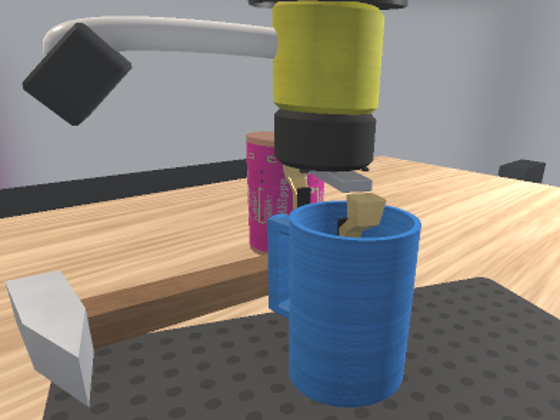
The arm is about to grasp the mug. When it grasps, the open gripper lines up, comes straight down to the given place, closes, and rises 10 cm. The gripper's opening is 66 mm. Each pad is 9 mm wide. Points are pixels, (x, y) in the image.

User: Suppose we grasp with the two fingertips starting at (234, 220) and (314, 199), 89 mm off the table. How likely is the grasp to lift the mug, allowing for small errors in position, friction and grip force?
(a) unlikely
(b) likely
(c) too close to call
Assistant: a
